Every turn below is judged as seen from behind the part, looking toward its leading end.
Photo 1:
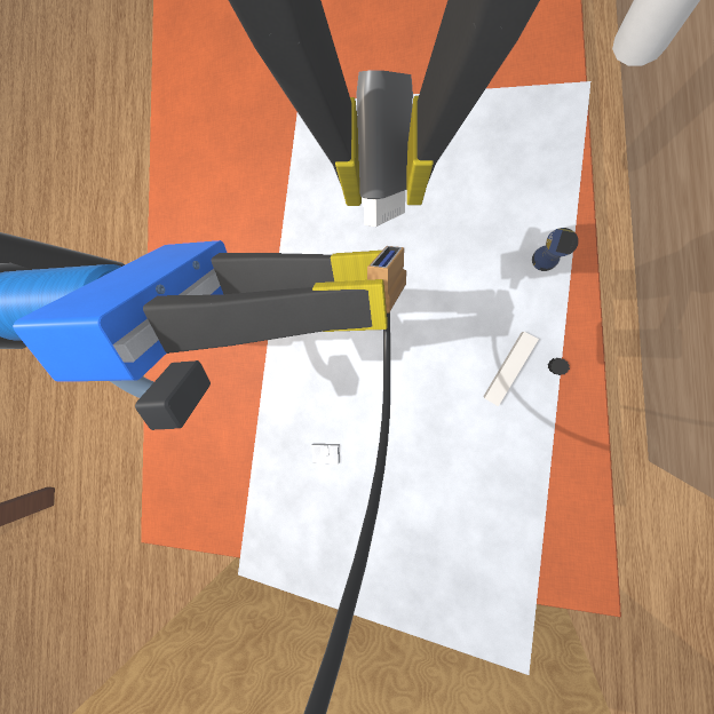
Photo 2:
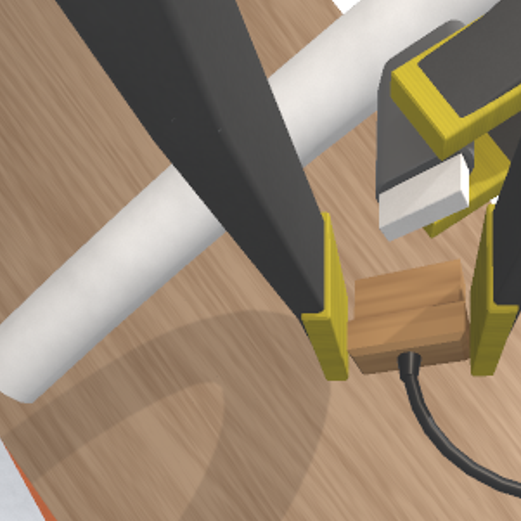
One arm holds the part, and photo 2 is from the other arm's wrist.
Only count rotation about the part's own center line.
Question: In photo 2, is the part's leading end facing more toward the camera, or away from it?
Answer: Toward

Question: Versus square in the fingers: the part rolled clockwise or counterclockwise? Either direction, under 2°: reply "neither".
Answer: Clockwise
